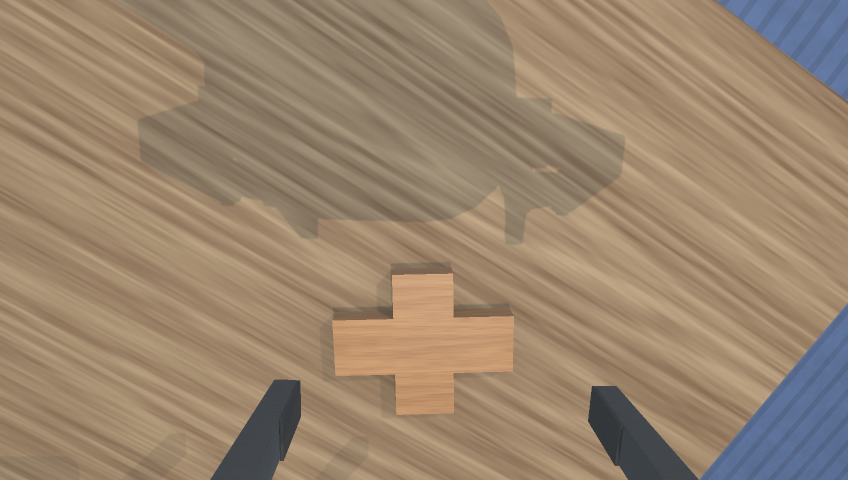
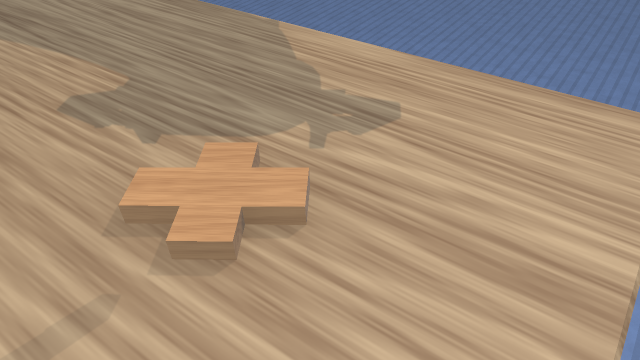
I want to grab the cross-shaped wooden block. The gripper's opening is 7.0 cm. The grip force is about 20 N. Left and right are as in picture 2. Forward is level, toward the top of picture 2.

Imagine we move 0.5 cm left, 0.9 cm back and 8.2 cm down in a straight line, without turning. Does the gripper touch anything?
No.
